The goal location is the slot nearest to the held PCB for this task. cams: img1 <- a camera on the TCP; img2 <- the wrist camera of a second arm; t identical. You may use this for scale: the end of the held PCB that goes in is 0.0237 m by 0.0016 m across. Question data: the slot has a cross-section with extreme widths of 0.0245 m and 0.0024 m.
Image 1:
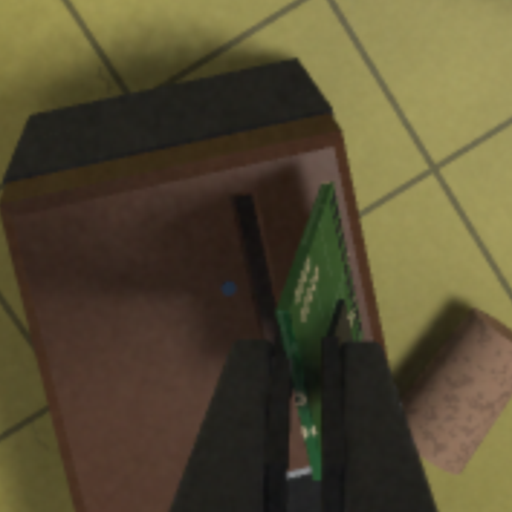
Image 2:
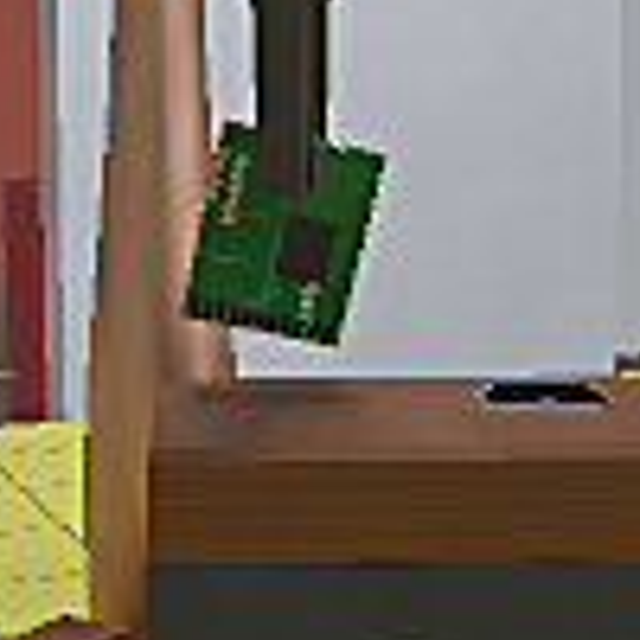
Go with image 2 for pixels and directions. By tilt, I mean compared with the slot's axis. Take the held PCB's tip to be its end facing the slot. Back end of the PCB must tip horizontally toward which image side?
Left
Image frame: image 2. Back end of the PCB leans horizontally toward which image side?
Right
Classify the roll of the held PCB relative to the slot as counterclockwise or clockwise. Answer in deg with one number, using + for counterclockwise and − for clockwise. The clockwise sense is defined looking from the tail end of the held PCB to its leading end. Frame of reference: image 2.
-2
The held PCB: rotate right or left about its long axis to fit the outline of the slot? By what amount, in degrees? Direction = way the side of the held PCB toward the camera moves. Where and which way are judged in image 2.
2° right
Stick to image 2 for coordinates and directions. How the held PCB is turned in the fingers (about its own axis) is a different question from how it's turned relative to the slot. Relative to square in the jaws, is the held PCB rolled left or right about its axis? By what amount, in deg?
11° right
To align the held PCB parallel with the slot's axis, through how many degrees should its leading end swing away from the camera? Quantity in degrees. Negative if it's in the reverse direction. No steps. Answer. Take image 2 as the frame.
-19
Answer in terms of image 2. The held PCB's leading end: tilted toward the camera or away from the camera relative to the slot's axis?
Away
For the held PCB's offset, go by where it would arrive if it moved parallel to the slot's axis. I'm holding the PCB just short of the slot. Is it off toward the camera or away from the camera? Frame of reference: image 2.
It's off away from the camera.
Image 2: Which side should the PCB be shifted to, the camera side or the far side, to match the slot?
The camera side, 11 mm.
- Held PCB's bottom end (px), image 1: (343, 259)
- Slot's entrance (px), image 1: (261, 280)
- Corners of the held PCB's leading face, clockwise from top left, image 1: (321, 181), (333, 180), (363, 333), (352, 334)
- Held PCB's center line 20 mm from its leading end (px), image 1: (318, 342)
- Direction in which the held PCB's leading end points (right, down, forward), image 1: [0.17, -0.44, 0.88]
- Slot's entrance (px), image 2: (279, 396)
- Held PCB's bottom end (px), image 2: (259, 330)
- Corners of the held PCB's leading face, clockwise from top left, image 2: (180, 312), (337, 343), (337, 348), (180, 317)
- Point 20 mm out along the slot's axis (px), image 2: (279, 258)
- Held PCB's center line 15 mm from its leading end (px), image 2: (280, 241)
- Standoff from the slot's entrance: 8 mm
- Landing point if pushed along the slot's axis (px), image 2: (259, 382)
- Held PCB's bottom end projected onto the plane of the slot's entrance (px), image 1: (336, 244)
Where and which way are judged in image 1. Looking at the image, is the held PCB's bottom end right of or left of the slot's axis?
Right
